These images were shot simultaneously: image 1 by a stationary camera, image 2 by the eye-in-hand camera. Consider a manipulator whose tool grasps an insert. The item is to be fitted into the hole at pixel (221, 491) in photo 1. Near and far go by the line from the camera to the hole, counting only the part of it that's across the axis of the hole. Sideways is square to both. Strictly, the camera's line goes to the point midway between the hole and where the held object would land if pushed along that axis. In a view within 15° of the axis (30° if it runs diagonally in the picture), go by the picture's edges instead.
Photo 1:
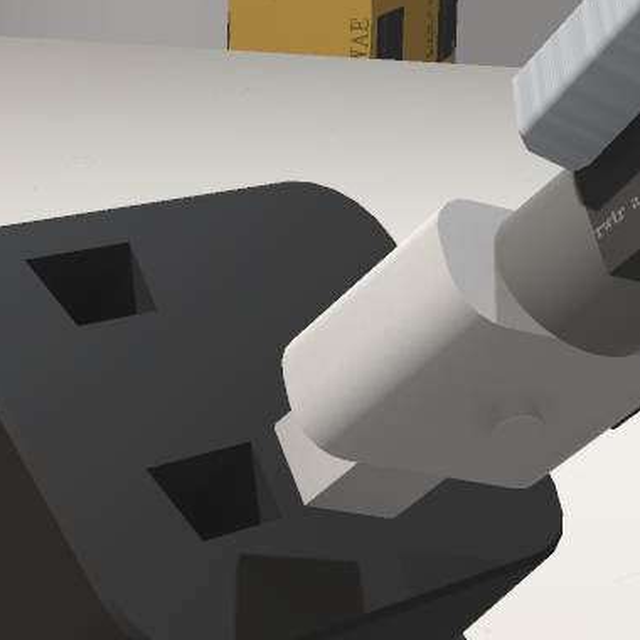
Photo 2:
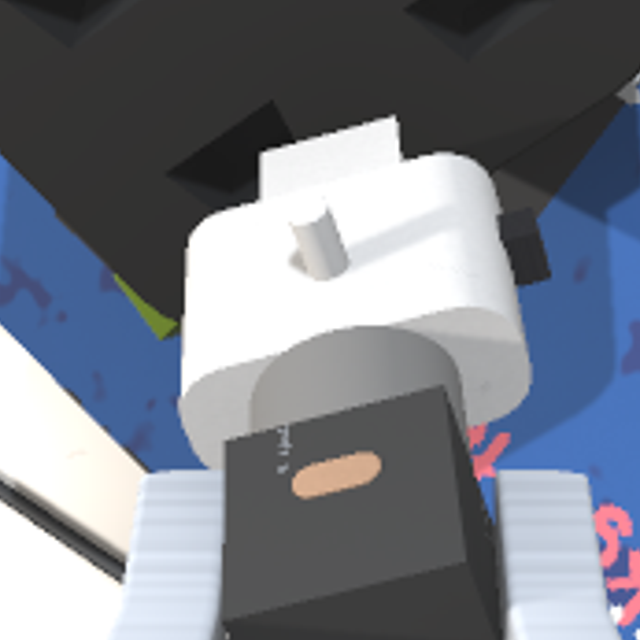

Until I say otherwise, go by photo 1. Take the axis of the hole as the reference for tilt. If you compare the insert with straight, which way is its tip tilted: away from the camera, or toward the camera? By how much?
Away from the camera, 2 degrees
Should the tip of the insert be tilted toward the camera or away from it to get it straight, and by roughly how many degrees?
Toward the camera, 2°
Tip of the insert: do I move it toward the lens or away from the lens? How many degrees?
Toward the lens, 2°
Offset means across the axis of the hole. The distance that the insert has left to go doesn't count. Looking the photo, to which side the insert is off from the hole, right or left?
Right
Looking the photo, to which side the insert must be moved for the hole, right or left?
Left
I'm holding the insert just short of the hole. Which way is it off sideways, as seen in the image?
Right.
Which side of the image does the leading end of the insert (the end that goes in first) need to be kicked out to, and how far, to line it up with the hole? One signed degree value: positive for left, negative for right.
-5°
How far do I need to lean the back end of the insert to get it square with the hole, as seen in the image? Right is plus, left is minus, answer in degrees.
-5°
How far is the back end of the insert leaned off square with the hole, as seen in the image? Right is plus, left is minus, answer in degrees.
5°
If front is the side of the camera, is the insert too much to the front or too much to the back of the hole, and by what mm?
Too much to the back, 8.3 mm.
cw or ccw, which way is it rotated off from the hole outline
cw
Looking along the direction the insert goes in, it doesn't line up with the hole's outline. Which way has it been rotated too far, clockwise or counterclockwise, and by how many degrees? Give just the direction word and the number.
clockwise 21
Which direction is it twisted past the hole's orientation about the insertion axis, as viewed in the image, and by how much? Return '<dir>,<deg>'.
clockwise,21
